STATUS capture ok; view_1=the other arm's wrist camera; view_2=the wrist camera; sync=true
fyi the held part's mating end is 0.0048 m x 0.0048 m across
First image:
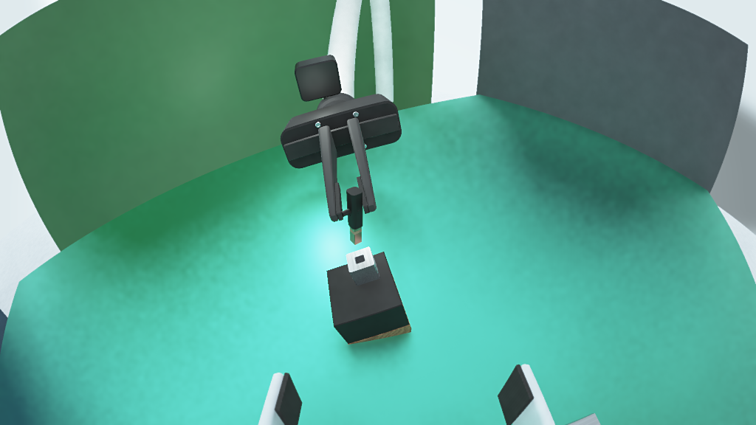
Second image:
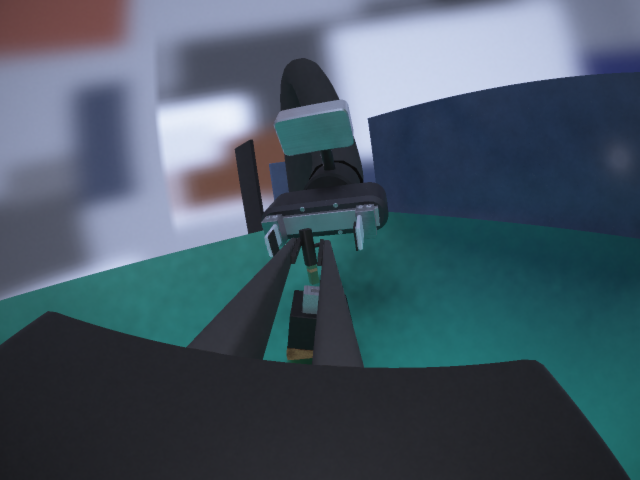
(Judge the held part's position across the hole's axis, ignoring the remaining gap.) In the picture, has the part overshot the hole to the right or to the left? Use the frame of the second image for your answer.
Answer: It has overshot to the left.

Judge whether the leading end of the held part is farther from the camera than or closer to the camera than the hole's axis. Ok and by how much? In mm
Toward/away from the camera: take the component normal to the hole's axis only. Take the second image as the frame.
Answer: Closer, 6.4 mm

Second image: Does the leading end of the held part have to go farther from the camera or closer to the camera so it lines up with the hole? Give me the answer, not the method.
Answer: Farther

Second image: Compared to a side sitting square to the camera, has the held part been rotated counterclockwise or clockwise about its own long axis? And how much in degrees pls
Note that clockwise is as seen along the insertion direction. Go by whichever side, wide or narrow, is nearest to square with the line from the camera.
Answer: Can't tell exactly from this view: probably between 13 deg counterclockwise and 69 deg counterclockwise. A closer look or another angle would help.

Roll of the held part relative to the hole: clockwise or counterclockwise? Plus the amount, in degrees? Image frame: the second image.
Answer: Unclear from this view: somewhere between 5 deg clockwise and 31 deg counterclockwise. A closer look or another angle would help.

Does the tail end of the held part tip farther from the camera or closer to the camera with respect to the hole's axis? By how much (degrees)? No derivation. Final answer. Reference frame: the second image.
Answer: Farther, 1 deg

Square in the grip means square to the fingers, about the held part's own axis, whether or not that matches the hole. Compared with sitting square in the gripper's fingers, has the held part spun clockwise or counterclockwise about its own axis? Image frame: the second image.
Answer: Counterclockwise
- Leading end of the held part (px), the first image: (356, 241)
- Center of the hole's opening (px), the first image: (359, 259)
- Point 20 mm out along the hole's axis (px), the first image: (348, 233)
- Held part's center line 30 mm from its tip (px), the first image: (354, 194)
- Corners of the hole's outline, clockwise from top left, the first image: (354, 257), (363, 254), (365, 261), (355, 264)
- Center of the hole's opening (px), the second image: (315, 290)
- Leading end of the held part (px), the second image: (314, 282)
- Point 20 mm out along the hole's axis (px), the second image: (318, 259)
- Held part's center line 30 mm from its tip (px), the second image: (305, 232)
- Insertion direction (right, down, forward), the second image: [-0.11, 0.97, 0.22]
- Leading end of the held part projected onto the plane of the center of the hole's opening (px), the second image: (313, 294)
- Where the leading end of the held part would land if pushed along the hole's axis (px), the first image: (359, 250)
